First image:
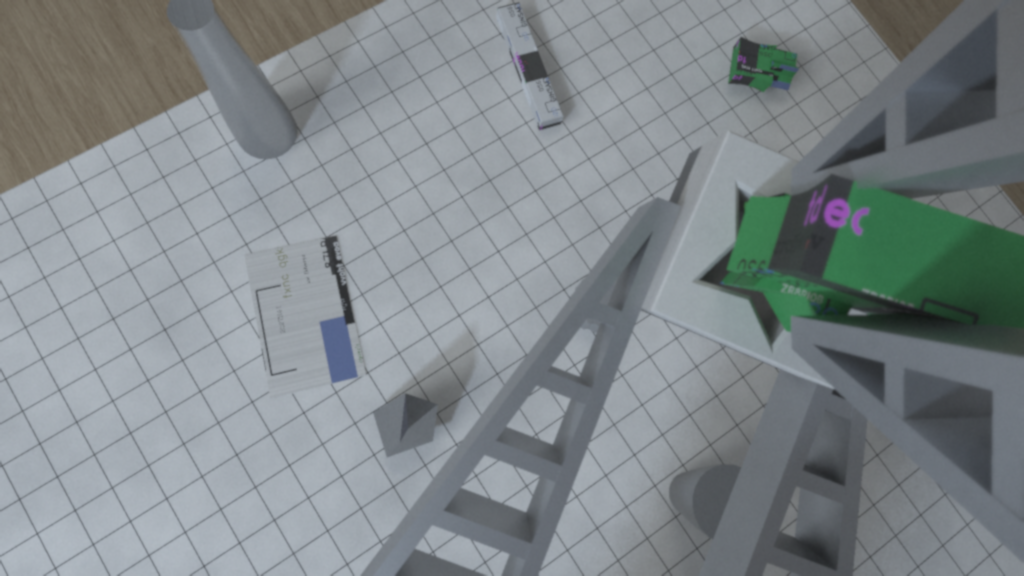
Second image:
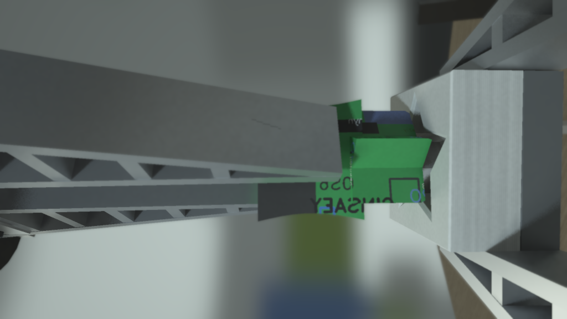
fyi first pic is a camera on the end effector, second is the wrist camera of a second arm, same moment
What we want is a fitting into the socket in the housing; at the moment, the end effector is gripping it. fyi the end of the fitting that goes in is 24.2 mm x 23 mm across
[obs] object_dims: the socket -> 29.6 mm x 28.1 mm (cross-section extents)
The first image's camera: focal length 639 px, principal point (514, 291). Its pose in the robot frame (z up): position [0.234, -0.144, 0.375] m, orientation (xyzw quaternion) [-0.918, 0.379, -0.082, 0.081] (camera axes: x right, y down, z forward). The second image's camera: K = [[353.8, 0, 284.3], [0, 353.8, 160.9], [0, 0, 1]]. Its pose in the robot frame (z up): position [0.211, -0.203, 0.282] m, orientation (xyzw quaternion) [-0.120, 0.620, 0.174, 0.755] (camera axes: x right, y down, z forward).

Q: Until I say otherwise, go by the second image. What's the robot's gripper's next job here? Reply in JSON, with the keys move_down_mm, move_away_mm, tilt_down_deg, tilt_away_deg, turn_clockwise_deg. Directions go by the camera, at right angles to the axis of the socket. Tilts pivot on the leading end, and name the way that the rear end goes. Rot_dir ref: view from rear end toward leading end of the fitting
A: {"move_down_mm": -0.2, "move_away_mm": 0.0, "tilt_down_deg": 0, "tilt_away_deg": 0, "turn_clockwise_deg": 6}
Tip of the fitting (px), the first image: (783, 260)
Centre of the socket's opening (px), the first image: (782, 260)
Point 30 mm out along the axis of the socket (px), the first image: (882, 258)
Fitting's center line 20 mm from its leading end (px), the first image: (843, 259)
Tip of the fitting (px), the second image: (411, 160)
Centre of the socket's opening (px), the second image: (413, 159)
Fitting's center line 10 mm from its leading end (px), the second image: (372, 160)
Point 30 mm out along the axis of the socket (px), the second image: (295, 159)
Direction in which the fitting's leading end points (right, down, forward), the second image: [1.00, -0.01, 0.06]
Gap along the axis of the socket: 0.7 mm
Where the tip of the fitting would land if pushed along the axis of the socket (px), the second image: (413, 160)
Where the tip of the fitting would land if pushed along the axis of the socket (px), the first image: (781, 260)
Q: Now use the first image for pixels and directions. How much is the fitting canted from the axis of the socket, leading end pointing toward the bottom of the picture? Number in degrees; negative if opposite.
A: -0.3
